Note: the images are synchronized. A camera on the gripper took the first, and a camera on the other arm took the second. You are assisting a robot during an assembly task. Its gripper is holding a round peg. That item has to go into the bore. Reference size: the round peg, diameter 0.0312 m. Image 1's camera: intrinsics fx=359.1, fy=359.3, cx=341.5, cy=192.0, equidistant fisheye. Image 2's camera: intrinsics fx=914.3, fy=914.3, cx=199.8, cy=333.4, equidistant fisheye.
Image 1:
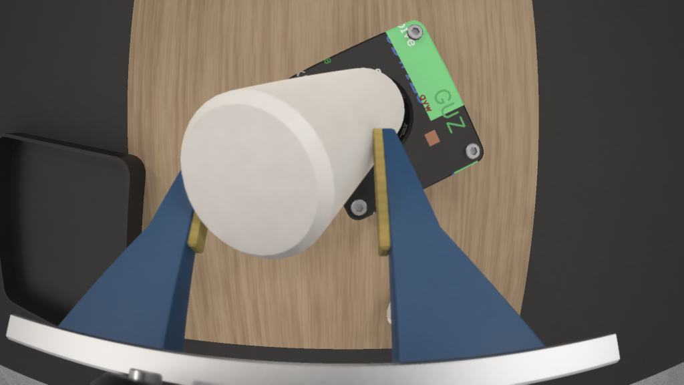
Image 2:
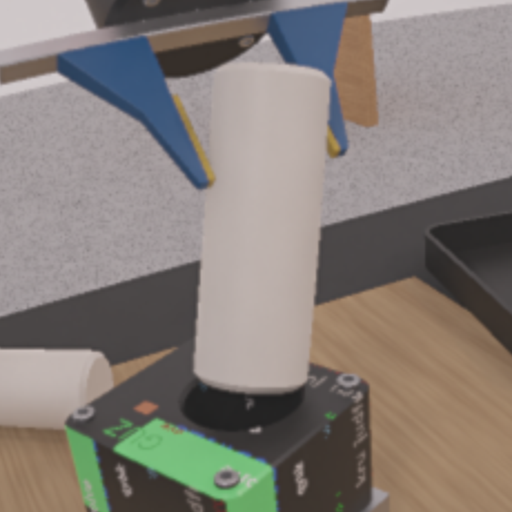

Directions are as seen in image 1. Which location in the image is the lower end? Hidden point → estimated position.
(364, 108)

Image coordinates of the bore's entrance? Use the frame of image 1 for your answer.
(369, 115)

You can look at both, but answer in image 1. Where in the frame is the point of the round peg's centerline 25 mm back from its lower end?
(345, 119)

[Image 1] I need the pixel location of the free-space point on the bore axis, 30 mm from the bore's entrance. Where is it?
(375, 109)

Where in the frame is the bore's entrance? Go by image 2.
(241, 395)

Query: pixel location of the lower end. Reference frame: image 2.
(250, 381)

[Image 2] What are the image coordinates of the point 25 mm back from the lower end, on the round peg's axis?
(257, 291)

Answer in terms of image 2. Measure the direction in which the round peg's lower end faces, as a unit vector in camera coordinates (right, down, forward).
[-0.07, 0.98, 0.17]

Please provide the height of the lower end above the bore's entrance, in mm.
5.1

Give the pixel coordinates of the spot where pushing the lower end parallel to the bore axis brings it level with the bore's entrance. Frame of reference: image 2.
(251, 396)

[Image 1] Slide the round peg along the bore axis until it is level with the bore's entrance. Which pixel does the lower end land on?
(363, 109)

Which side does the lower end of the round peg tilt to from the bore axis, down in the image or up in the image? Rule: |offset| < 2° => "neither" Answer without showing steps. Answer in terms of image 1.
Up

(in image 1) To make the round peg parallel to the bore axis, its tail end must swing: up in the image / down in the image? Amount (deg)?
13° up

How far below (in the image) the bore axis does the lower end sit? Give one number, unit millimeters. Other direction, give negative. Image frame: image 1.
-2.4

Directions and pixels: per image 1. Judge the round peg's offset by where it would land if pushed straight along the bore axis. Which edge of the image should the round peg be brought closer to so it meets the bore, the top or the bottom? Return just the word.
bottom

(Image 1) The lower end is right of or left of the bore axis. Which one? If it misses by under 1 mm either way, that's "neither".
Left

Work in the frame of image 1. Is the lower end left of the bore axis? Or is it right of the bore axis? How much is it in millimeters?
2.1 mm left

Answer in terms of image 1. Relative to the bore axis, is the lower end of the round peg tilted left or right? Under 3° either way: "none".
Right

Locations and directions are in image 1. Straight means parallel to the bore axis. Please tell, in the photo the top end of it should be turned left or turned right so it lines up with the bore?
right

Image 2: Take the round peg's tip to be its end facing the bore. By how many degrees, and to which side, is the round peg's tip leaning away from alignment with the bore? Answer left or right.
11 degrees, left

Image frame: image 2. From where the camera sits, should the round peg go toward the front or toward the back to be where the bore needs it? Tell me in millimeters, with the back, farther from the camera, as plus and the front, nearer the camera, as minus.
+1.6 mm

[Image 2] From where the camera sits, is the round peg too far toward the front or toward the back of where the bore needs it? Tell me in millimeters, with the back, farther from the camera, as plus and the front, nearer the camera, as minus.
-1.6 mm

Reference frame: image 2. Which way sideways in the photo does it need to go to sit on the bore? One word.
left

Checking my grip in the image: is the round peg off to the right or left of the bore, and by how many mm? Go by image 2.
Right, 2.8 mm
